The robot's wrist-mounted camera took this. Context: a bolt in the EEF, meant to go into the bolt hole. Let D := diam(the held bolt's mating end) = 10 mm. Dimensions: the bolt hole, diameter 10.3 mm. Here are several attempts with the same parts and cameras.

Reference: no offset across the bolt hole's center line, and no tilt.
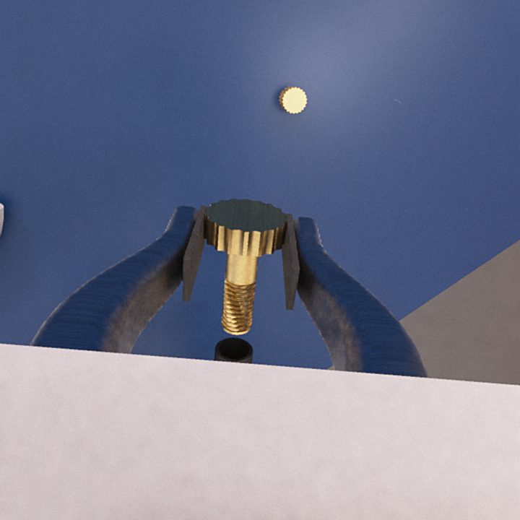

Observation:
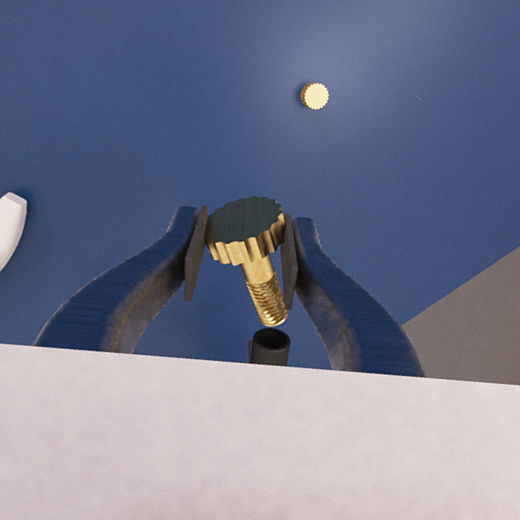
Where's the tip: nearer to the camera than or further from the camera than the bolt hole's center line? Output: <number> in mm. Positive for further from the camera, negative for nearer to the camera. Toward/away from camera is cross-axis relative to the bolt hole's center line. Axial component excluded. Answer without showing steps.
1.5
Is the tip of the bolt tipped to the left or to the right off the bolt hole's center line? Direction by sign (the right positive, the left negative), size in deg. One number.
19
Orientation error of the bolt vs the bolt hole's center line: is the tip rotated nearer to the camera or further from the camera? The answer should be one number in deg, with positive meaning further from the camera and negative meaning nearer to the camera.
11
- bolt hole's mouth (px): [271, 338]
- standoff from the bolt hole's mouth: 8.3 mm

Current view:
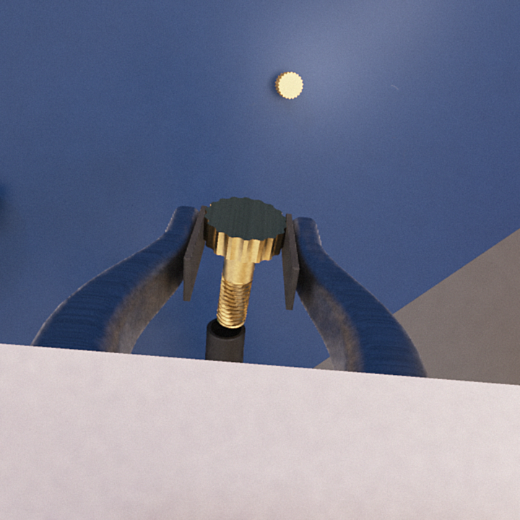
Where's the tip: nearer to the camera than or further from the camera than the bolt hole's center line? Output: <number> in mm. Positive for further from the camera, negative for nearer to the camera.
2.8
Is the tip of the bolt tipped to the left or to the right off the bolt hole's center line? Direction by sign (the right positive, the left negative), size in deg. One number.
-3
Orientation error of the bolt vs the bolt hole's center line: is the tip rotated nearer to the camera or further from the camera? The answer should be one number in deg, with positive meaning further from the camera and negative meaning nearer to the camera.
7
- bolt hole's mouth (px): [226, 327]
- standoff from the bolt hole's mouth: 1.8 mm

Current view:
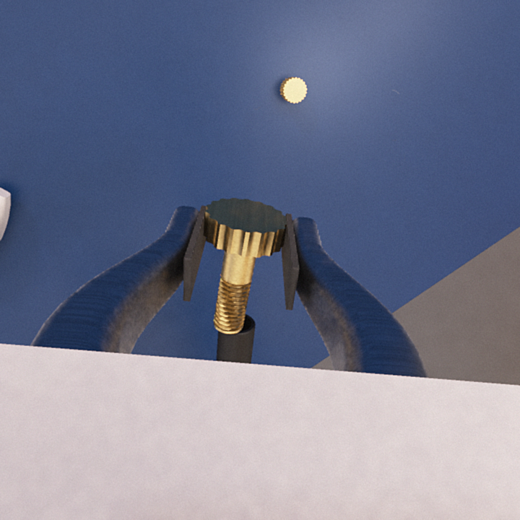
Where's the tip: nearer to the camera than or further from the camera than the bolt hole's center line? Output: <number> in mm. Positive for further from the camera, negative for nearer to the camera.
-9.1
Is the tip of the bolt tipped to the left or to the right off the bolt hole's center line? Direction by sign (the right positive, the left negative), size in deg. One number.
-4
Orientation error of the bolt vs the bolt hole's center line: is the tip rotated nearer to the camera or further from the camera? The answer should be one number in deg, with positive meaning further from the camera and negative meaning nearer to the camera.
0
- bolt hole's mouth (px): [237, 322]
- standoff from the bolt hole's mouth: 5.4 mm

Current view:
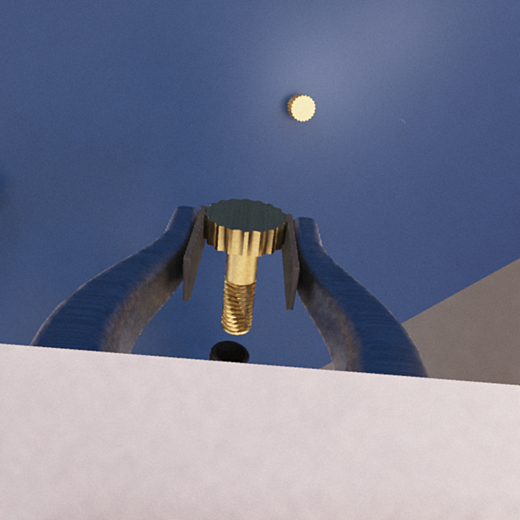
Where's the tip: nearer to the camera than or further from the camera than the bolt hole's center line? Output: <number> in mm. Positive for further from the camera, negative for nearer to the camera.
1.6
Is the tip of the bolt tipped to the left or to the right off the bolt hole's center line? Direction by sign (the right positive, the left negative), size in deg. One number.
6
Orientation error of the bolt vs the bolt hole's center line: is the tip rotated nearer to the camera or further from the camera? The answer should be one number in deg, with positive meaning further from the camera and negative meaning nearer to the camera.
1
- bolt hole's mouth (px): [230, 352]
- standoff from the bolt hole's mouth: 10.1 mm

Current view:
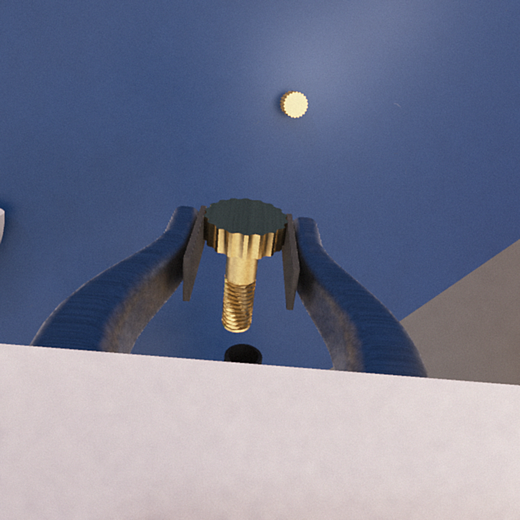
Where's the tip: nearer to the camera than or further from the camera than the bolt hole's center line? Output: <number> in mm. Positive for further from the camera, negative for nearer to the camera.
1.9
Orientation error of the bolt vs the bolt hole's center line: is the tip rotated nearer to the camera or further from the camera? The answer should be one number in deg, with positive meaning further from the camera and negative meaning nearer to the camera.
3
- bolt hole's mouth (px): [243, 355]
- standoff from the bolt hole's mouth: 11.8 mm
